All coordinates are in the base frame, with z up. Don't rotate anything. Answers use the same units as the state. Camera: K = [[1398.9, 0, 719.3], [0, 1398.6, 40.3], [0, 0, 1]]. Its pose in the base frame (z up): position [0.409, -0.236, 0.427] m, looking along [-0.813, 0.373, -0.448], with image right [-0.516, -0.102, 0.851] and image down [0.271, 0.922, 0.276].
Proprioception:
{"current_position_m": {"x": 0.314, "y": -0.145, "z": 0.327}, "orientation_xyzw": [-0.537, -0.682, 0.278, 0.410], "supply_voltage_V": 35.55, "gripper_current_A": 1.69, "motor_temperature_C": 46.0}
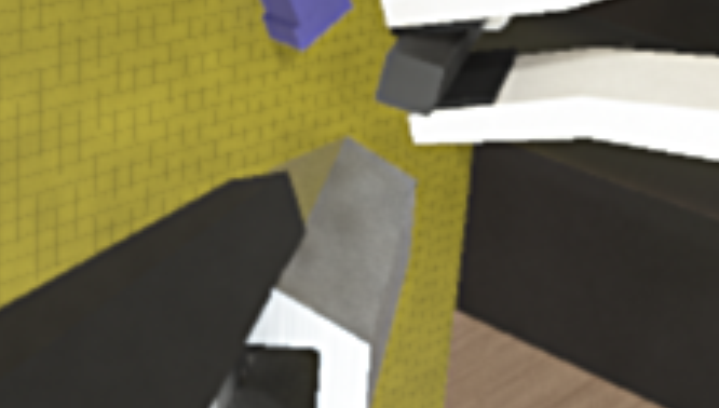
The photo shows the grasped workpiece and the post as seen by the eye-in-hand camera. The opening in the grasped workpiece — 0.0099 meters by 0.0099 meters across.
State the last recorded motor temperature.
46.0 C
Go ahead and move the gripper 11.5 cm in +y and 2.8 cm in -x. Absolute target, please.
{"x": 0.286, "y": -0.030, "z": 0.327}
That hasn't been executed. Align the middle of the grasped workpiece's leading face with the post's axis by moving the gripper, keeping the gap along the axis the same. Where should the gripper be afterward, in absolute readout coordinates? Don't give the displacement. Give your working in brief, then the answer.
Now at {"x": 0.314, "y": -0.145, "z": 0.327}
Move by {"x": 0.001, "y": 0.000, "z": -0.002}
x: 0.314 + 0.001 = 0.315
y: -0.145 + 0.000 = -0.145
z: 0.327 - 0.002 = 0.325
Final answer: {"x": 0.315, "y": -0.145, "z": 0.325}
